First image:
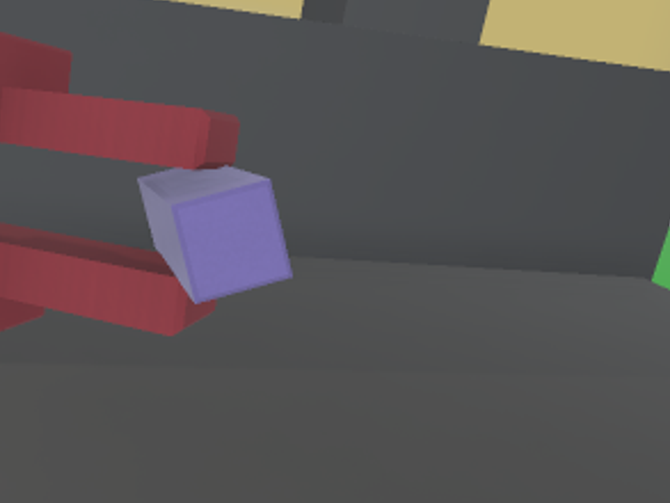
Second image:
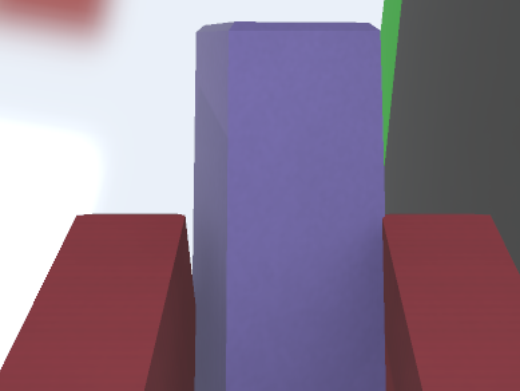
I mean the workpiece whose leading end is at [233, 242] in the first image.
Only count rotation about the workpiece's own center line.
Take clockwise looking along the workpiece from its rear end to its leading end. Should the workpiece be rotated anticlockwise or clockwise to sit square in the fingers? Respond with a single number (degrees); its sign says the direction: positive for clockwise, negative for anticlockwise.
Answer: -21

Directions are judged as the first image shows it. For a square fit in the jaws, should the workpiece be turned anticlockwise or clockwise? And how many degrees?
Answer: clockwise, 21°

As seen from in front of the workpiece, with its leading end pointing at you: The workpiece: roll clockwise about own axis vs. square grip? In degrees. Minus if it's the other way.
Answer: -21
